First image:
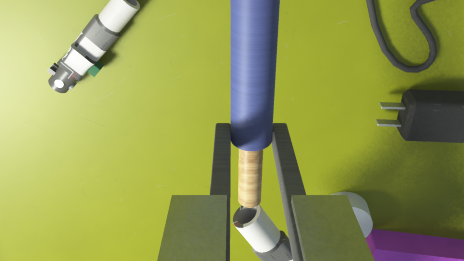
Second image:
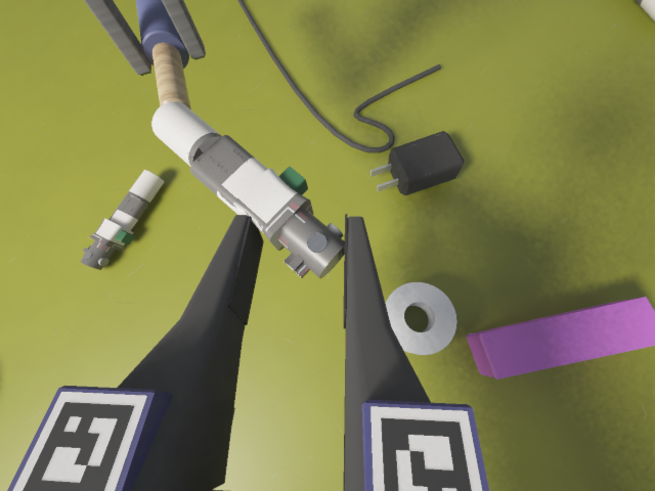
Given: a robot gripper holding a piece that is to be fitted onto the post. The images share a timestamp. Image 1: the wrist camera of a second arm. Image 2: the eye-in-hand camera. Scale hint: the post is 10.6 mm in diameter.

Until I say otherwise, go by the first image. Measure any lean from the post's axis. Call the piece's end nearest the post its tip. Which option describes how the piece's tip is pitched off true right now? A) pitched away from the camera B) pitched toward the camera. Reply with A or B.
B
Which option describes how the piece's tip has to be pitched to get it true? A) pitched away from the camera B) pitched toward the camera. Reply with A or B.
A
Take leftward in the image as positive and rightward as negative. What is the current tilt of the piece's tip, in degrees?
30°
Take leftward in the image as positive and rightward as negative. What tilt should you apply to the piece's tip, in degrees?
-30°
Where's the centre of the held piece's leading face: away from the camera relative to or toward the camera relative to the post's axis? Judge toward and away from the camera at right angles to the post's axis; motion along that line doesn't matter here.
Toward
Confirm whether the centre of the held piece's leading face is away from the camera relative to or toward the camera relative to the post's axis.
Toward
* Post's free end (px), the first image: (249,201)
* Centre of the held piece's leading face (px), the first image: (246,214)
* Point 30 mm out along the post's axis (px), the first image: (248,247)
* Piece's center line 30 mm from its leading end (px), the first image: (275,250)
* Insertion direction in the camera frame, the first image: [0.00, -0.85, -0.52]
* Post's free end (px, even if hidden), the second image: (176,112)
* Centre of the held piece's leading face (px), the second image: (172,121)
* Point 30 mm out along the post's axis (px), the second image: (187,176)
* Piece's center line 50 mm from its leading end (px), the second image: (267,204)
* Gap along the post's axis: 6 mm
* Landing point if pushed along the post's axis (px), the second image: (170,110)
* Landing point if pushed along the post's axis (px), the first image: (246,204)
